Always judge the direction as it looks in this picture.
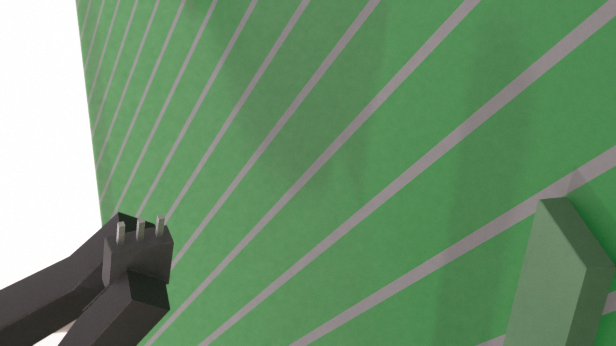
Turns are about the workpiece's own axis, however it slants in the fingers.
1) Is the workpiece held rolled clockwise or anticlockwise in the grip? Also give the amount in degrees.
Anticlockwise, 9°
